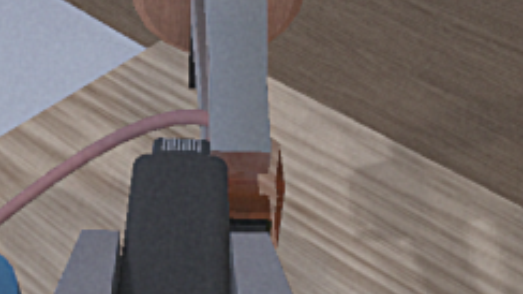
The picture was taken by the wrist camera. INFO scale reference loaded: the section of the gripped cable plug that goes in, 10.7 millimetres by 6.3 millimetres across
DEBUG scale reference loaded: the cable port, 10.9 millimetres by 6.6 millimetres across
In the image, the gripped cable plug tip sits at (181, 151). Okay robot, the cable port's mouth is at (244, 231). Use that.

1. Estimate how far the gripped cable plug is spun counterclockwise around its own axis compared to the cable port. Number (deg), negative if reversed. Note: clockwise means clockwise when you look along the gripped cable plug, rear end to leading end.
0.4
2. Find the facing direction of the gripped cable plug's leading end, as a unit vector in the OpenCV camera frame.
[0.03, -0.70, 0.72]
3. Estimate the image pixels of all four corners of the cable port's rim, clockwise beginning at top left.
(218, 217), (272, 219), (269, 243), (217, 242)
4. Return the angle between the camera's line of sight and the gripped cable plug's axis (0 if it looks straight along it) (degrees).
35.7 degrees
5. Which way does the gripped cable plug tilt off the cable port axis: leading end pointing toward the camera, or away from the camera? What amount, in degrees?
Toward, 0.3 degrees
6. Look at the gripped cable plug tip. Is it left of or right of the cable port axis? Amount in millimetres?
Left, 12 mm
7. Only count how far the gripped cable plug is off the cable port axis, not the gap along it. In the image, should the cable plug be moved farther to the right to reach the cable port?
Yes
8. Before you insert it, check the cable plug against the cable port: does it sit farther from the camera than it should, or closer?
Closer
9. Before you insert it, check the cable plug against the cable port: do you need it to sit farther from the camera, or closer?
Farther
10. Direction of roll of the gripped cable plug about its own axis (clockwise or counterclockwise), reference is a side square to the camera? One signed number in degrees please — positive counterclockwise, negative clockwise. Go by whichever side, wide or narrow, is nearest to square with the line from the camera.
1.4
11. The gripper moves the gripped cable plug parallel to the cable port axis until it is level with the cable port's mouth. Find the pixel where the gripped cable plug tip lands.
(181, 148)
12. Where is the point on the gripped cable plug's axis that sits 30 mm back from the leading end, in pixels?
(175, 262)
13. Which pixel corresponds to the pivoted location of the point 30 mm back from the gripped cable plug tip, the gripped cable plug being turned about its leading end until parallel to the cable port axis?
(180, 261)
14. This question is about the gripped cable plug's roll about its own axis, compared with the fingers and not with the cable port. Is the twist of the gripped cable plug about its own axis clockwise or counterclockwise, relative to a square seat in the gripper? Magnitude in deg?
0.0 degrees
